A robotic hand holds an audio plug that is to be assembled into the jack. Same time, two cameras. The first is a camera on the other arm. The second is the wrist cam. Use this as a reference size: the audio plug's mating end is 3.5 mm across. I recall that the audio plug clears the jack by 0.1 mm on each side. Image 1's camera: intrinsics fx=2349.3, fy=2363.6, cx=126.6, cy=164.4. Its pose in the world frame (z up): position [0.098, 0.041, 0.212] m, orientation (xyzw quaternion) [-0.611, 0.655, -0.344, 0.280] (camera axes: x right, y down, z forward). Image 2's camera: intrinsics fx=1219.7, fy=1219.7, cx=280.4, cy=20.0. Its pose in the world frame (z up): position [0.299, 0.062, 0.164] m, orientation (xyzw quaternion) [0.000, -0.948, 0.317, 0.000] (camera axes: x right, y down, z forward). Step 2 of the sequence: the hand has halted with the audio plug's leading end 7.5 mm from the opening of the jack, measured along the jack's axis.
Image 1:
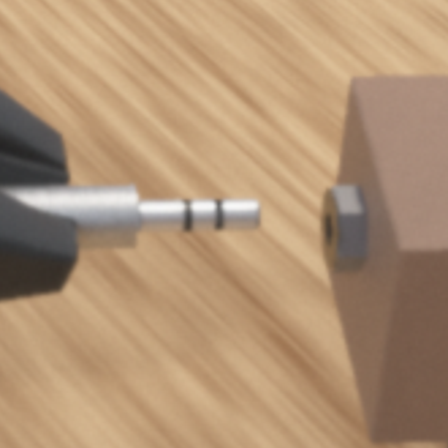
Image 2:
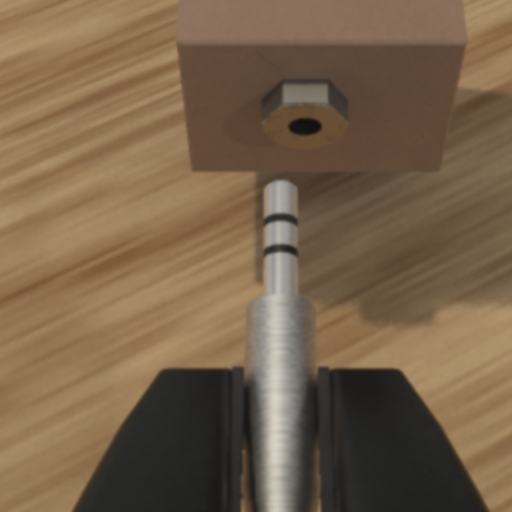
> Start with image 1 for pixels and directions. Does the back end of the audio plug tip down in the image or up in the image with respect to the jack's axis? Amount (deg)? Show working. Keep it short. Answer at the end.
Leading end at (259, 214)
10 mm back along its center line: (170, 216)
If it were straight, that would be at (170, 216)
The difference has a component of 0.0 px down in the image
At about 9.08 px/mm, that's 0.0 / 9.08 = 0.0 mm
Its back end leans asin(0.0 / 10) = 0° that way
=> 0°
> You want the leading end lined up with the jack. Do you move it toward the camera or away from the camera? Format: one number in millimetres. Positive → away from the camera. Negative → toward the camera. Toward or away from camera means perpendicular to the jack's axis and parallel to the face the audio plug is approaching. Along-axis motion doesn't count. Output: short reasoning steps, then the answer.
Image 1: leading end at (259, 214), jack at (329, 229)
Image 2: leading end at (280, 185), jack at (305, 126)
Let g be the gap along the axis, d the offset away from image 1's camera, and s the offset downward in image 1
s ≈ -1.8 mm
In image 1 it looks 7.7 mm out along the axis: 0.98 g + 0.19 d = 7.7
In image 2 it looks -2.7 mm across the axis (right is positive): -0.79 d + 0.61 s = -2.7
Solving: g = 7.5 mm, d = 2.0 mm
=> -2.0
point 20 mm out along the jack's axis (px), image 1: (150, 232)
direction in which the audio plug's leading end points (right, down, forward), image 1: [0.99, -0.02, 0.11]
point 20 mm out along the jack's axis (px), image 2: (307, 295)
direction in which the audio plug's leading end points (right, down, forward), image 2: [0.00, -0.80, 0.60]
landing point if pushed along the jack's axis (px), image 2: (280, 125)
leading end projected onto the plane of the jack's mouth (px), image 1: (325, 213)
